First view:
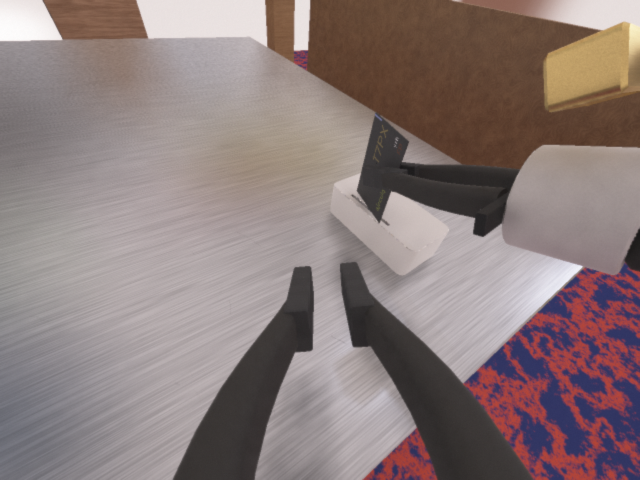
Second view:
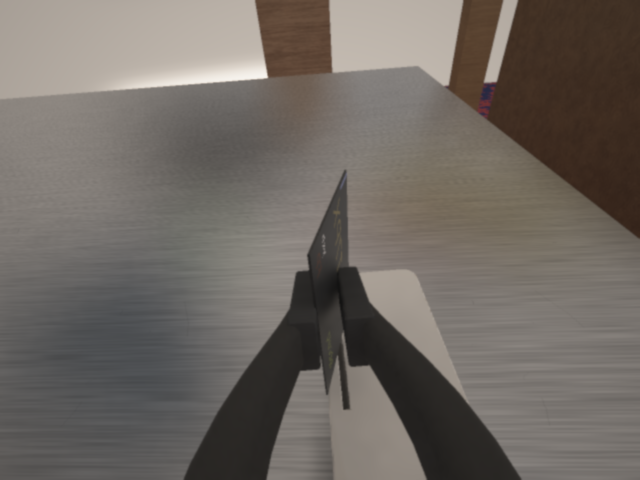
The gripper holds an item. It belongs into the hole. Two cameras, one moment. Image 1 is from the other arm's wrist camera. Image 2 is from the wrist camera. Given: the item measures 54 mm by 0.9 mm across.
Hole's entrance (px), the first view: (369, 209)
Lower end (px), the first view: (367, 206)
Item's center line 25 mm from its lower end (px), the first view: (373, 186)
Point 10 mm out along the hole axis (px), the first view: (371, 201)
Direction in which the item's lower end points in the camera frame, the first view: [-0.09, 0.67, 0.73]
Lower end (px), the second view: (339, 343)
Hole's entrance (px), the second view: (340, 351)
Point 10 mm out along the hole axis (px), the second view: (339, 340)
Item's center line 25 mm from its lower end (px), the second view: (337, 313)
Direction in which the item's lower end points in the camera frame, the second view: [0.08, 0.78, 0.62]
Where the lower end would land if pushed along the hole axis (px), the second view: (339, 345)
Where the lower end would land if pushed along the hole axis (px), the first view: (367, 207)

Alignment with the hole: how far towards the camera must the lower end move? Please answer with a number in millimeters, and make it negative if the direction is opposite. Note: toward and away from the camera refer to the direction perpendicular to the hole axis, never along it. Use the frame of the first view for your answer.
2.0

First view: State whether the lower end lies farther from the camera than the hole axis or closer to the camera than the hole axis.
Farther

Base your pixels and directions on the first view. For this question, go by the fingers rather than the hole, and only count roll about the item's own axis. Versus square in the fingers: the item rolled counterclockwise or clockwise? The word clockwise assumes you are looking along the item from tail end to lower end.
Clockwise

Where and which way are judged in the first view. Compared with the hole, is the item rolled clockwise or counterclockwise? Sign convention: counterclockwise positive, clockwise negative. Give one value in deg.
-17.4

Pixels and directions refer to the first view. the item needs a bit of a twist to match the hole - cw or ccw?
ccw

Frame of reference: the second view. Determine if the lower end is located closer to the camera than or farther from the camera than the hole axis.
Farther

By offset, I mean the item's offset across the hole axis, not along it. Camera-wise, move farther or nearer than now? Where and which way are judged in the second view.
Nearer
